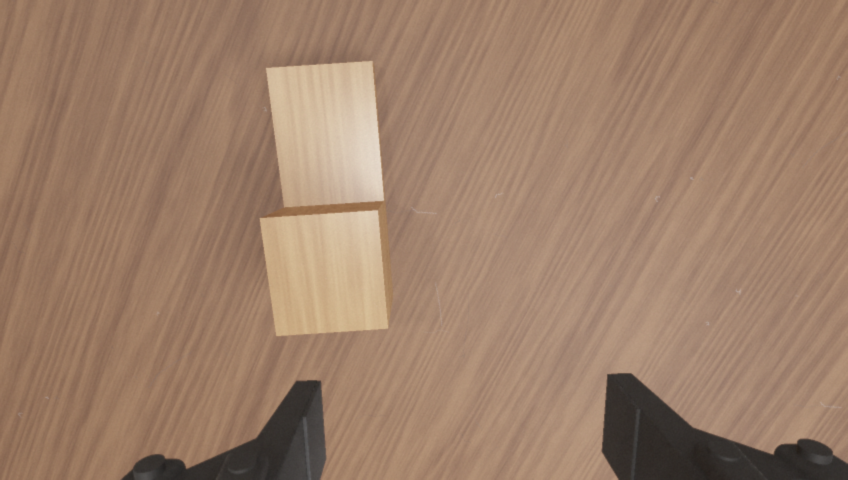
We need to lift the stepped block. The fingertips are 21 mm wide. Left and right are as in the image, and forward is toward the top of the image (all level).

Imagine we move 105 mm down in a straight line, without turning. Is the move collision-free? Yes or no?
Yes
